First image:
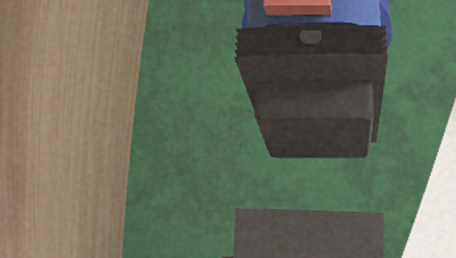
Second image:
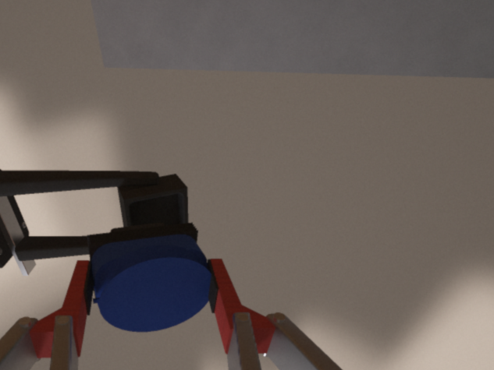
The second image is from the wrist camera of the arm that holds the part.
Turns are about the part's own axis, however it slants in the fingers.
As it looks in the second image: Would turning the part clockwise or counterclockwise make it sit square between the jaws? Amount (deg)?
0°
